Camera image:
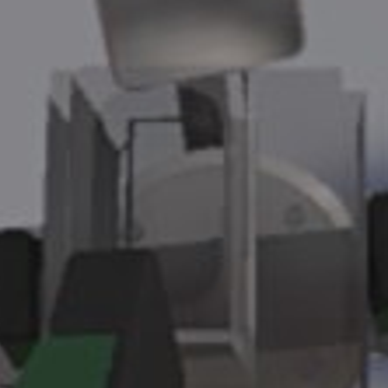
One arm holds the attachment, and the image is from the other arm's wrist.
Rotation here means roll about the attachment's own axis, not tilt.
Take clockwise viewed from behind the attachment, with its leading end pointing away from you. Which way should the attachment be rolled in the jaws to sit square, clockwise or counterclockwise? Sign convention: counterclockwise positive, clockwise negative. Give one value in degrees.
-6

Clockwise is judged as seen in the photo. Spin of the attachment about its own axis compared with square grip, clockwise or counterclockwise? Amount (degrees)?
Clockwise, 6°
